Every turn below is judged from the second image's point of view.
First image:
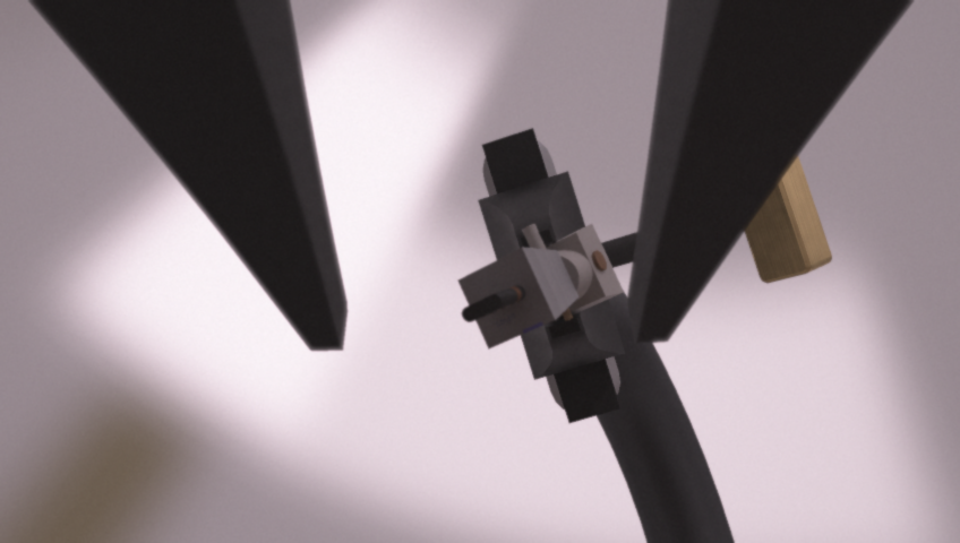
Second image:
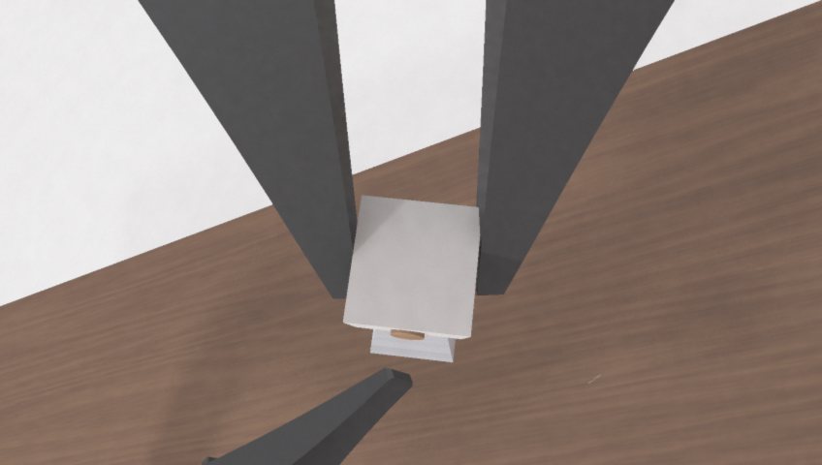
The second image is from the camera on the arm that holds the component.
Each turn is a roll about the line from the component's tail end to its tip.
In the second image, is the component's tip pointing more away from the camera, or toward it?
Away

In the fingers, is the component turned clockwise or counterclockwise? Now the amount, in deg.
Clockwise, 8.0°

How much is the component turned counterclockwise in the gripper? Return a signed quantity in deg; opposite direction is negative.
-8.0
